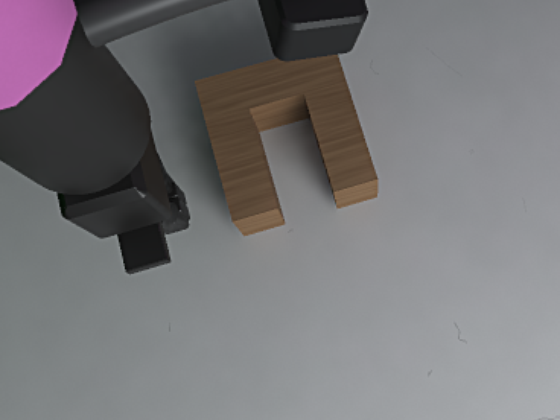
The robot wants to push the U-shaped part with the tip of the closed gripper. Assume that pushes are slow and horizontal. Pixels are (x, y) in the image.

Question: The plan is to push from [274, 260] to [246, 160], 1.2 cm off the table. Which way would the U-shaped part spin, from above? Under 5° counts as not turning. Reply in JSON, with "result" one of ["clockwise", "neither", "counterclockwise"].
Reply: {"result": "clockwise"}
